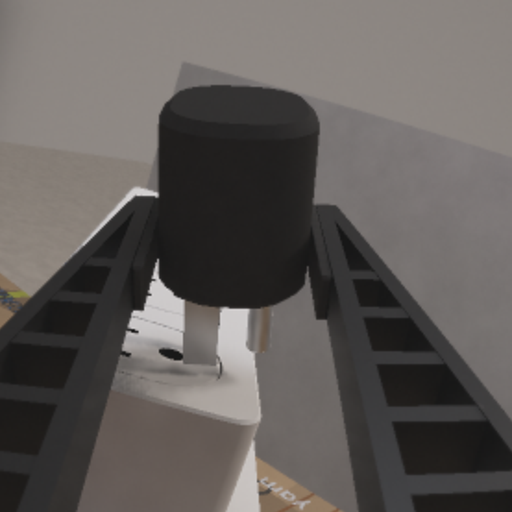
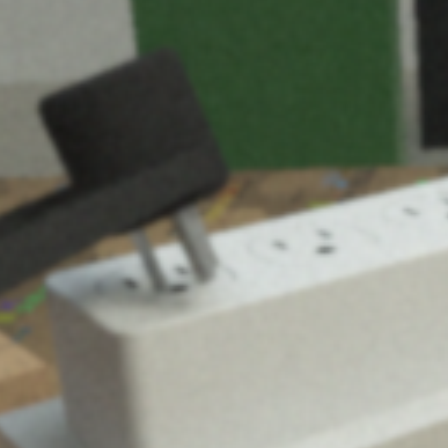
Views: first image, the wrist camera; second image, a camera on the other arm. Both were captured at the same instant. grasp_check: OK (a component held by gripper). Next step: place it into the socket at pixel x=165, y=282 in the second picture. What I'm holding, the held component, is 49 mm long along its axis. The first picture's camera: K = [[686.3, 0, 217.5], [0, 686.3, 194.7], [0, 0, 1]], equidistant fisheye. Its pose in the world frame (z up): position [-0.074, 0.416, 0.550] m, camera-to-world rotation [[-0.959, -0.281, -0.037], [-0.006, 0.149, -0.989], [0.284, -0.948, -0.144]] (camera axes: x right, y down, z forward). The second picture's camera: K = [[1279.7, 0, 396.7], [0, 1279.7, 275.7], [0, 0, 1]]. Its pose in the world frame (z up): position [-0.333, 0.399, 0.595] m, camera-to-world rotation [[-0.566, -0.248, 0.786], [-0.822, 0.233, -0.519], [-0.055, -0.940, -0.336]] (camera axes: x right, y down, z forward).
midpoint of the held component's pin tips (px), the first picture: (228, 346)
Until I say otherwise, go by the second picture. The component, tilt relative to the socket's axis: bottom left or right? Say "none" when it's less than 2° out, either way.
right
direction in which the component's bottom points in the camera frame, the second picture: [0.37, 0.90, 0.24]
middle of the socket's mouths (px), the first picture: (142, 345)
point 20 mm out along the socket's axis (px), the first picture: (170, 251)
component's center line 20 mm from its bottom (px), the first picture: (232, 255)
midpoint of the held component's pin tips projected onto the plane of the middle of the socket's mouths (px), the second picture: (200, 299)
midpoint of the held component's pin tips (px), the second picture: (198, 280)
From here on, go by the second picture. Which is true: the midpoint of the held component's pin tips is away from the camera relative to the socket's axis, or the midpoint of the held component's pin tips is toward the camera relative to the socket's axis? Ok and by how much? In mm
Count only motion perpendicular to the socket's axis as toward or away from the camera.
14.5 mm toward
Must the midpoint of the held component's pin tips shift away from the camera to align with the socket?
yes
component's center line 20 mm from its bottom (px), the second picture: (160, 197)
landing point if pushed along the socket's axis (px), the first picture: (221, 366)
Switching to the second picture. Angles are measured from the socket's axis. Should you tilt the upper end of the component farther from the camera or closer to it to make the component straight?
closer
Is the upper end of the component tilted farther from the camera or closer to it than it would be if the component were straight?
farther
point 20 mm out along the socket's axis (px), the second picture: (155, 198)
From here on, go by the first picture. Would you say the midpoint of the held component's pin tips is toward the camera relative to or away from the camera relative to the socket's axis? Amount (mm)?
1.7 mm away
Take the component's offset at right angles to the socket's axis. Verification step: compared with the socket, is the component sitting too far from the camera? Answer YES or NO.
YES
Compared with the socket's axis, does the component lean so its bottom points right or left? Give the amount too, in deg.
13° right
